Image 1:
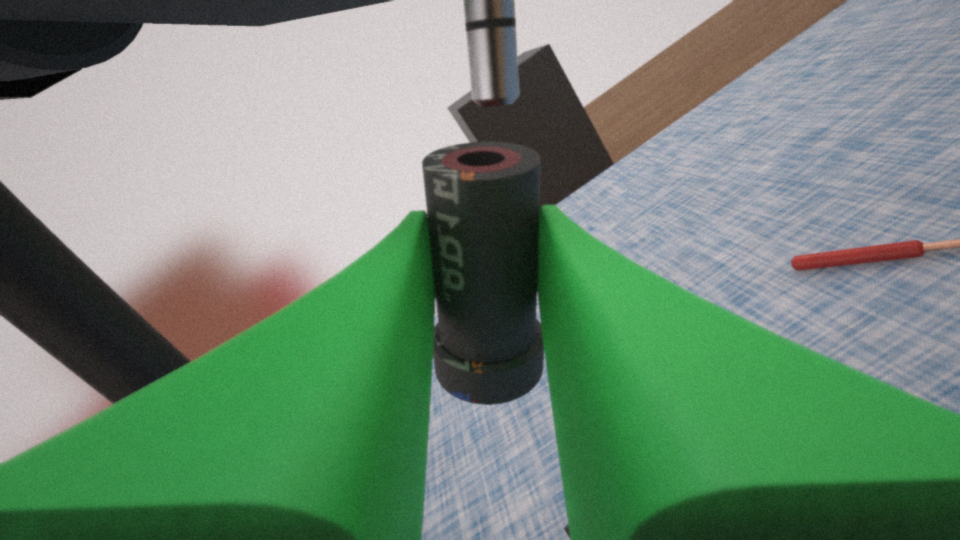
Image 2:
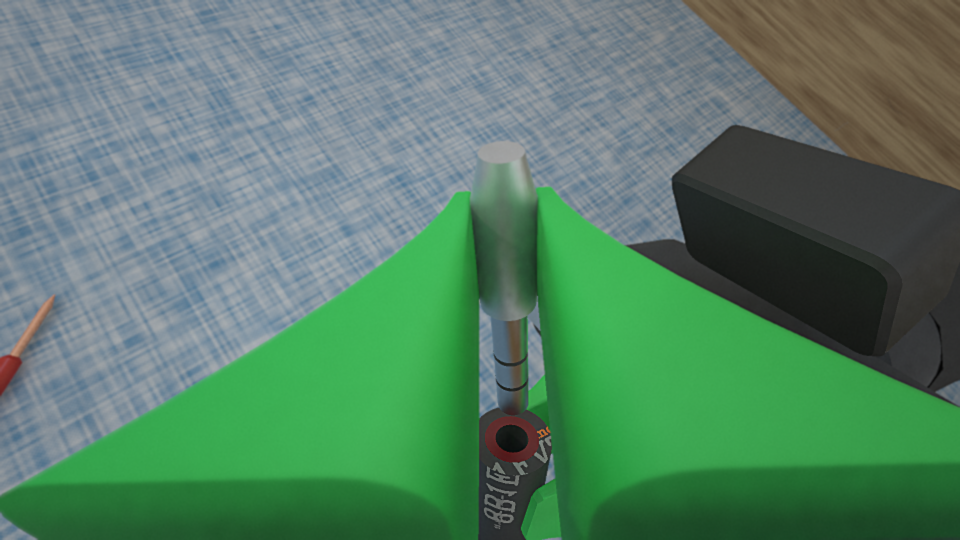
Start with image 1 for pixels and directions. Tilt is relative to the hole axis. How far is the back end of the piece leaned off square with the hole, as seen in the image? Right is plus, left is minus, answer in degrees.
-3°
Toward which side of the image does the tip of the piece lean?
Right
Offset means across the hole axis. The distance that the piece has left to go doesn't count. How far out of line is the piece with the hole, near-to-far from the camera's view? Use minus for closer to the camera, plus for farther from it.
-1.1 mm
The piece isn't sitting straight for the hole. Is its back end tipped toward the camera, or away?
Away
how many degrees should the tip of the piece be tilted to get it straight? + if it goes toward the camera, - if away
-8°
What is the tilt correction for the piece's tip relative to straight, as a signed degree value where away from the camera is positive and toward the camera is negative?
+8°
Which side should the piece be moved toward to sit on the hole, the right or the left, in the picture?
left
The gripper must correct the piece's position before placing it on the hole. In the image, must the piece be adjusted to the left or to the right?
To the left
